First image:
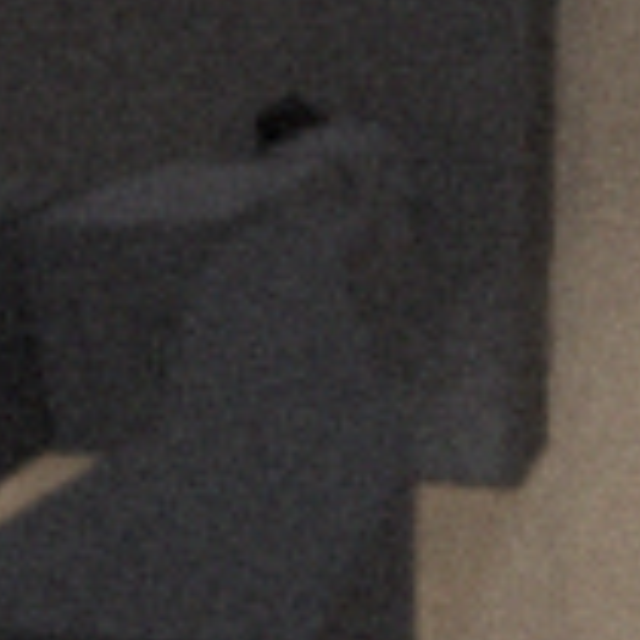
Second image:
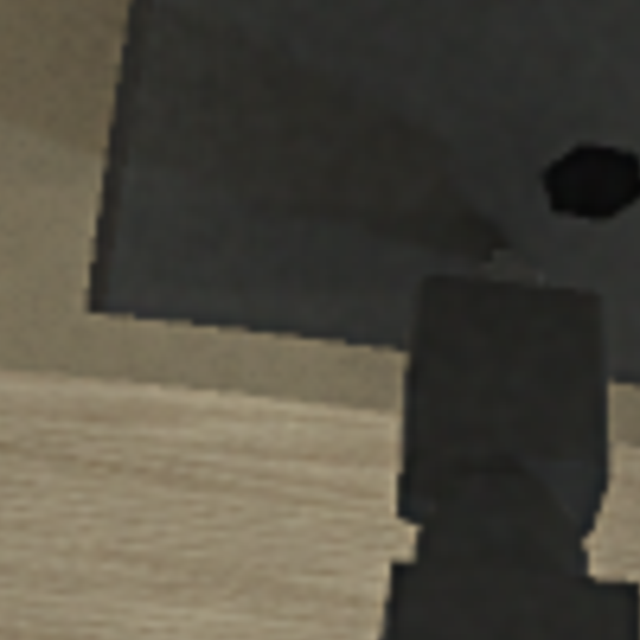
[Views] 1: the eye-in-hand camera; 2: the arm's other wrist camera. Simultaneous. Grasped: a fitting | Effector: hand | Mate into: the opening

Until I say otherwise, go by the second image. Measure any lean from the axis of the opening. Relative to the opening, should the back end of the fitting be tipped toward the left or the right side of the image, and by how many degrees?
Toward the right side, 2 degrees

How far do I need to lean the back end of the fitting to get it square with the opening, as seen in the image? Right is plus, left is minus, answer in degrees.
2°

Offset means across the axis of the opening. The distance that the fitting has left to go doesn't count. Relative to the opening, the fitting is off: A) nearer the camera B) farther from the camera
B

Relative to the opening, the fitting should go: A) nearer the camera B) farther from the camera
A

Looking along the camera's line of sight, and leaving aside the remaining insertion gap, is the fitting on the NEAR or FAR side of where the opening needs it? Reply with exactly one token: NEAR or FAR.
FAR

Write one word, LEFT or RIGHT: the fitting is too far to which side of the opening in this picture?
LEFT

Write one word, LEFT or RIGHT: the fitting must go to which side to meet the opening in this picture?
RIGHT

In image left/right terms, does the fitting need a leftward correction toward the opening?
No
